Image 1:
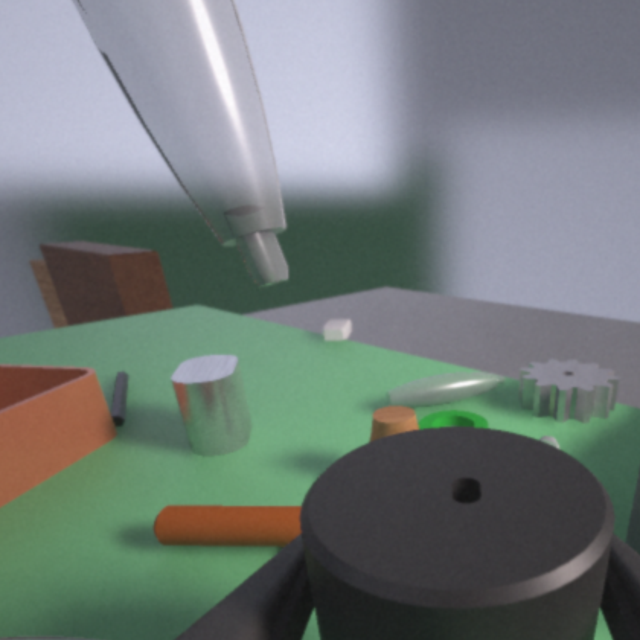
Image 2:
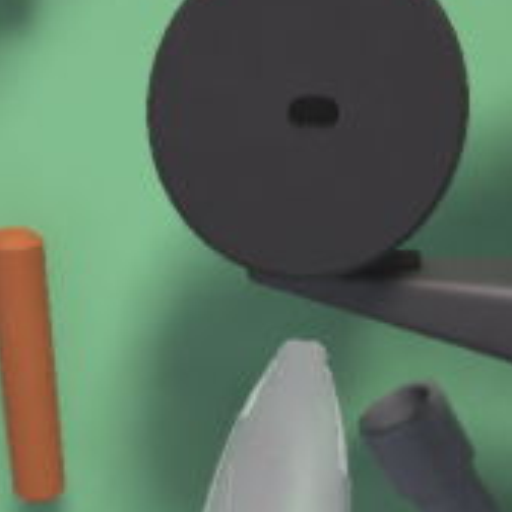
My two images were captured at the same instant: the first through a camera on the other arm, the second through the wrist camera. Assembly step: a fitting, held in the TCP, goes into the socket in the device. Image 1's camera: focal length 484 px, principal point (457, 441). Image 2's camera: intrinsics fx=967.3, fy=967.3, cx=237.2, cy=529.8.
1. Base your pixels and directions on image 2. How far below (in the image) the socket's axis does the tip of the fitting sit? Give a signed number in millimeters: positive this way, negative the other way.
24.4
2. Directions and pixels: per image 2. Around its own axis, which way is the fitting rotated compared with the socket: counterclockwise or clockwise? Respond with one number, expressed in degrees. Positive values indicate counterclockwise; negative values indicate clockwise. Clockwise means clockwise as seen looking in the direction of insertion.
0
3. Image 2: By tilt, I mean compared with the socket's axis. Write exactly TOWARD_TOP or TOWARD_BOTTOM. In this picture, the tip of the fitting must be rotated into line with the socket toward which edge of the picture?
TOWARD_BOTTOM
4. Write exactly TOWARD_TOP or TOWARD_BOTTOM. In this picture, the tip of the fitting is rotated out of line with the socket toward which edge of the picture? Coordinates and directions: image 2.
TOWARD_TOP
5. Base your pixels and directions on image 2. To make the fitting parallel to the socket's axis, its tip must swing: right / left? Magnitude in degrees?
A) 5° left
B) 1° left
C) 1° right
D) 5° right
A
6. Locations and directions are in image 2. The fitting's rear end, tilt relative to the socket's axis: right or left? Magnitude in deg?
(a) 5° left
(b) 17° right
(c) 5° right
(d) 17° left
a
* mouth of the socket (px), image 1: (466, 490)
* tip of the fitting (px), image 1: (274, 282)
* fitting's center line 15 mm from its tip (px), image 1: (219, 150)
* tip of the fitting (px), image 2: (303, 349)
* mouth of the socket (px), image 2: (313, 113)
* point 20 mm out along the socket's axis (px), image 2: (314, 137)
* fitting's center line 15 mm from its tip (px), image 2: (291, 425)
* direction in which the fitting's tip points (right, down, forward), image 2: [0.14, -0.74, 0.66]
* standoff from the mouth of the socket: 30.2 mm
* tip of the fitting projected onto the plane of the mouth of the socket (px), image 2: (303, 279)
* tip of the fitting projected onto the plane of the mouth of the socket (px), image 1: (307, 487)
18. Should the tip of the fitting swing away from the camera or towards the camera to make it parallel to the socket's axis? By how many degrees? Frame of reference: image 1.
8° away
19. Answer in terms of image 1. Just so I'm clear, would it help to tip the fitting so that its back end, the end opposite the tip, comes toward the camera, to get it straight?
Yes
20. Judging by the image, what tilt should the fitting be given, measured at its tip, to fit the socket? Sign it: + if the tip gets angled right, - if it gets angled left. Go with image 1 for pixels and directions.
-15°
